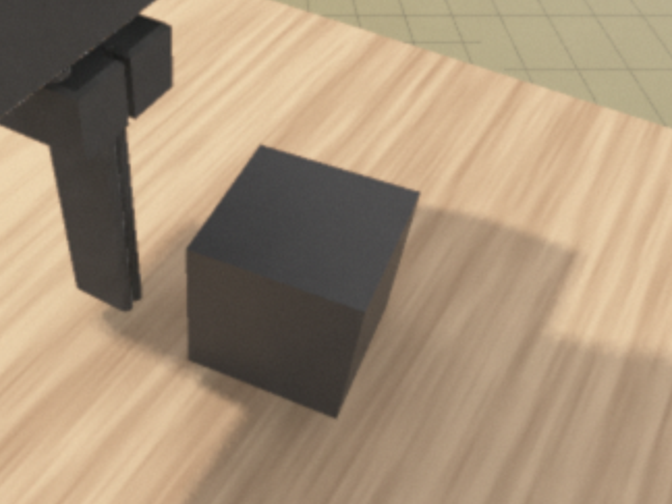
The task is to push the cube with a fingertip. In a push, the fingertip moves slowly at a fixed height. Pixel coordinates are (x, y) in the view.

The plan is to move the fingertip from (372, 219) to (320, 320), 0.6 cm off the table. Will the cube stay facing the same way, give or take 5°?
No
